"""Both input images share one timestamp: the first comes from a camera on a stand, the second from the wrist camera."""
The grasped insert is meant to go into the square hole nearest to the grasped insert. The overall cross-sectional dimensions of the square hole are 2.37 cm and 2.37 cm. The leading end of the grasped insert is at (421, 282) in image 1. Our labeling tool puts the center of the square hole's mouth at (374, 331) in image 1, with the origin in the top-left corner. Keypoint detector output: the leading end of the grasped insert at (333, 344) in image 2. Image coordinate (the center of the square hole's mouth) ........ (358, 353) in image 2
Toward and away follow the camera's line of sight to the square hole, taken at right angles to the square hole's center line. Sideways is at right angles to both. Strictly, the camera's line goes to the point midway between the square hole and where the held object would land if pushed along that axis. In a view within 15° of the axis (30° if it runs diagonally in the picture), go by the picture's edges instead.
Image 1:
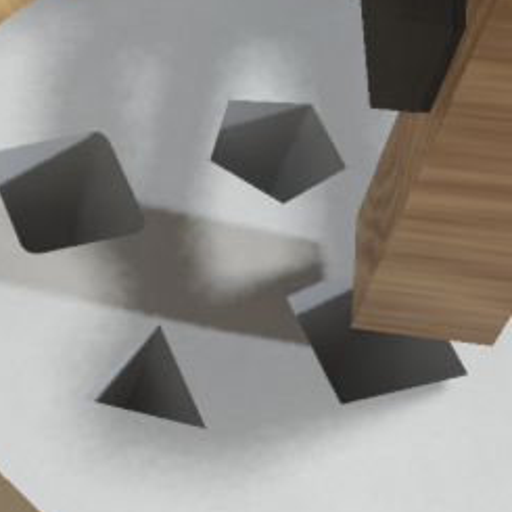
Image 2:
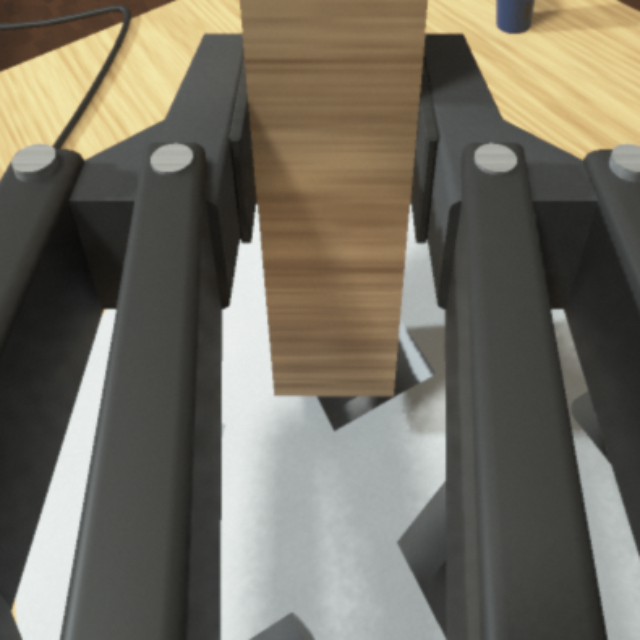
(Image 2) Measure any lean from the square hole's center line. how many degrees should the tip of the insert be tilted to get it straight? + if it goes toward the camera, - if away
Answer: -2°
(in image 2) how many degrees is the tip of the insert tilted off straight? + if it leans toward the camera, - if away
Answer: +2°
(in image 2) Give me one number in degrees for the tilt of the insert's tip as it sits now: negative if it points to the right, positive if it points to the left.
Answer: +6°
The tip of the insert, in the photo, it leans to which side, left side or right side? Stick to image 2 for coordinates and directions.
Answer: left
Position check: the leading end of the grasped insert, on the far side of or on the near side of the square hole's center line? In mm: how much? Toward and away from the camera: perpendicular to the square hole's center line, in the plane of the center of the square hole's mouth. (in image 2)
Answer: 4 mm to the near side
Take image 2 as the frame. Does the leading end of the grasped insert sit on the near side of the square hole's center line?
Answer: Yes
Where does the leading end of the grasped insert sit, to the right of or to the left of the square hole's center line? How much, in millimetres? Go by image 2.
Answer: 5 mm left
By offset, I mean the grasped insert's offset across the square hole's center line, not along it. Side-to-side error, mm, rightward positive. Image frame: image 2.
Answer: -5 mm
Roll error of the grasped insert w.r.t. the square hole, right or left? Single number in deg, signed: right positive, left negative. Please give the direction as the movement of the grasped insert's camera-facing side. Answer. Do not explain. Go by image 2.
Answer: -27
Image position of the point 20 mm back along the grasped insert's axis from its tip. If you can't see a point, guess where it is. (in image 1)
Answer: (453, 218)
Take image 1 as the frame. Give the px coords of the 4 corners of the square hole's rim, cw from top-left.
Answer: (282, 289), (405, 262), (468, 374), (340, 404)
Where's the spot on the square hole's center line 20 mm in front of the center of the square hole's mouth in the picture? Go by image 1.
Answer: (413, 269)
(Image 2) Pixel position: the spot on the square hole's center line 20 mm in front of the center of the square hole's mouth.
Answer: (350, 299)
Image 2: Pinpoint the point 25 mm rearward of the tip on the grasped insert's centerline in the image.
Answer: (333, 261)
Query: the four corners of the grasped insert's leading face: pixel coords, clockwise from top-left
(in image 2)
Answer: (285, 300), (382, 300), (388, 394), (279, 394)
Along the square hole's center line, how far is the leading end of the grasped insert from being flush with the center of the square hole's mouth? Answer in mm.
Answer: 11 mm
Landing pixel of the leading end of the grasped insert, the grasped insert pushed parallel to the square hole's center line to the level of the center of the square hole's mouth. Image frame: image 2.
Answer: (338, 373)
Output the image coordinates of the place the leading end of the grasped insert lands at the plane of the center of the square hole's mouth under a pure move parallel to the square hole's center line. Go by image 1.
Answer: (399, 316)
